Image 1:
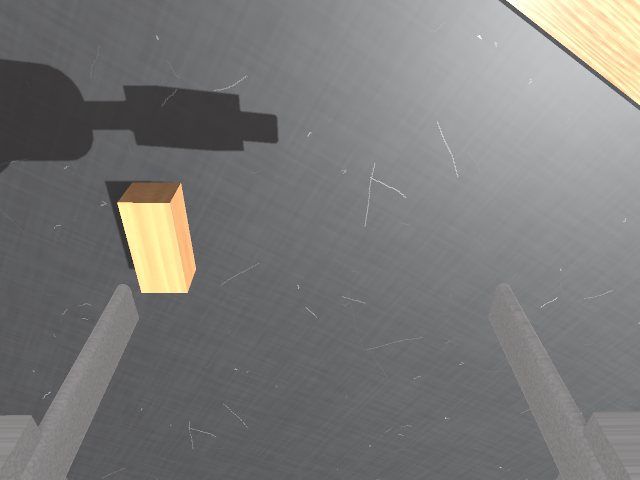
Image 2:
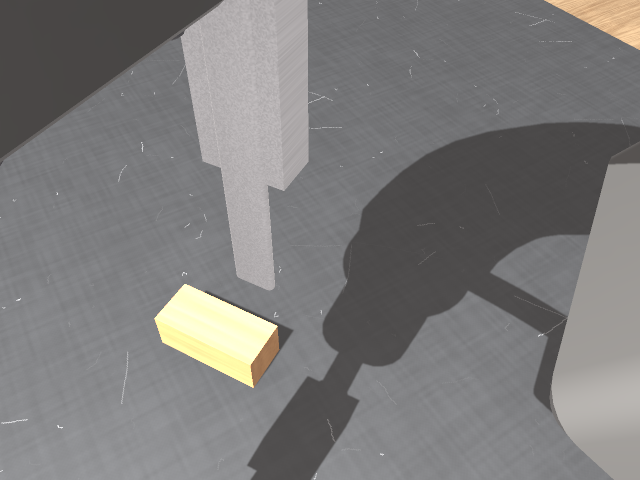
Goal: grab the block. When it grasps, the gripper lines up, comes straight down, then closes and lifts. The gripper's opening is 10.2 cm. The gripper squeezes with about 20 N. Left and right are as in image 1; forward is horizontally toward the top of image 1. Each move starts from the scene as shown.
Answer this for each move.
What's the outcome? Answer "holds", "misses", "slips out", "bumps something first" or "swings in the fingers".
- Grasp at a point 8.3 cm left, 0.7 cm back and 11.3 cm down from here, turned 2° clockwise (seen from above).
misses
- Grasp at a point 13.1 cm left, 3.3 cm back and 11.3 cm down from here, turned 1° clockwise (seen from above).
bumps something first
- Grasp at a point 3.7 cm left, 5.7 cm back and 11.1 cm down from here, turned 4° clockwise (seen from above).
bumps something first
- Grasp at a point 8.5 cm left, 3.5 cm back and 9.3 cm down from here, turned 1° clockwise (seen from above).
misses
